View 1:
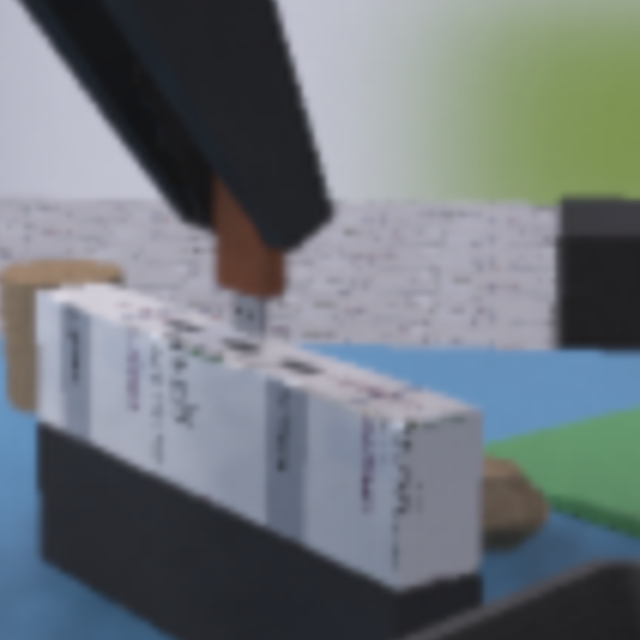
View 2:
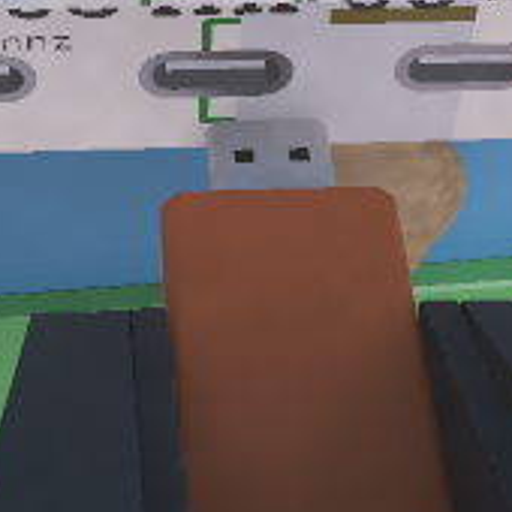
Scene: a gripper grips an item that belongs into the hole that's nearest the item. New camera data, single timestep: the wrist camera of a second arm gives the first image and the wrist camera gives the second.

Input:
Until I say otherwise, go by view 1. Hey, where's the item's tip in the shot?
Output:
(249, 331)

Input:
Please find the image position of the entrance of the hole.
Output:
(240, 346)

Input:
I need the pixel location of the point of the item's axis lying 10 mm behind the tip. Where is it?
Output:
(250, 273)

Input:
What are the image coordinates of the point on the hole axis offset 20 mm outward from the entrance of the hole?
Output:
(240, 228)

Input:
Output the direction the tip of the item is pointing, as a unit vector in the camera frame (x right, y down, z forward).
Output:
[0.03, 0.97, 0.26]

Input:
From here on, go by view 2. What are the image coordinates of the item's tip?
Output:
(266, 129)

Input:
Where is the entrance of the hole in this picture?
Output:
(216, 73)

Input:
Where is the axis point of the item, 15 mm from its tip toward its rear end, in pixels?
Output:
(288, 315)

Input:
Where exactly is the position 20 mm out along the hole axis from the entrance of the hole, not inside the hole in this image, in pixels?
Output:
(240, 328)

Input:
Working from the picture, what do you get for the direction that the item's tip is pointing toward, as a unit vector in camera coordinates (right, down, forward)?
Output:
[-0.03, -0.70, 0.72]

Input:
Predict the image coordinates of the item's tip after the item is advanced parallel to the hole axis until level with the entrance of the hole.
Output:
(264, 114)

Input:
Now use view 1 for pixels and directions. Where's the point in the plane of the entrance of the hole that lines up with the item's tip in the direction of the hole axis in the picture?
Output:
(249, 339)

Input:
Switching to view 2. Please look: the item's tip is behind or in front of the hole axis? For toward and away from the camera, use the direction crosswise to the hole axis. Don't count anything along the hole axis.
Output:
Behind

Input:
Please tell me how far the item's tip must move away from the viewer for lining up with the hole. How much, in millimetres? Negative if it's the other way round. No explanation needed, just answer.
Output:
-5

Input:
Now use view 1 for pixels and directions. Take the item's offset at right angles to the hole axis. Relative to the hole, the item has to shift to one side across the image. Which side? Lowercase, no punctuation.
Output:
left
